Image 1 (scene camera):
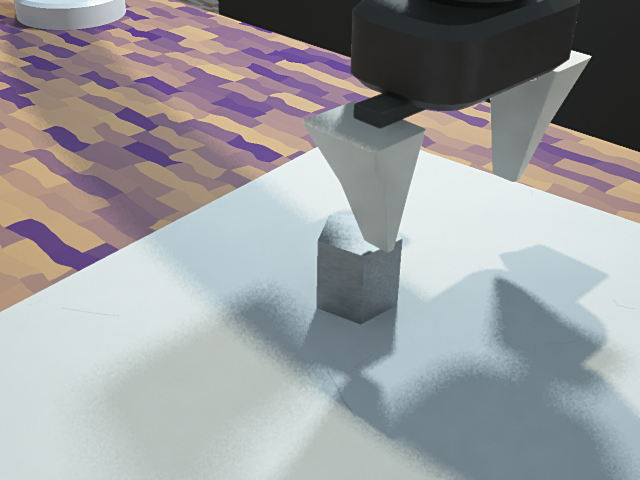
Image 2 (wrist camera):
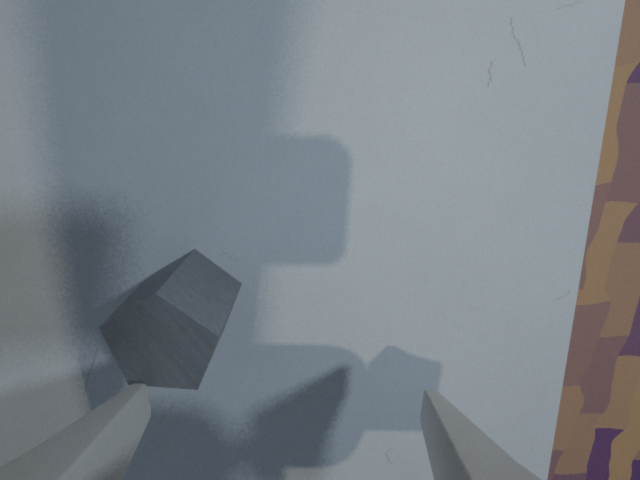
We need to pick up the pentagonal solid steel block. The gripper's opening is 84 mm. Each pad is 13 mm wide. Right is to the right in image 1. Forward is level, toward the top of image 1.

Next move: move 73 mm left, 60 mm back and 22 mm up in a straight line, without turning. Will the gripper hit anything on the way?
No
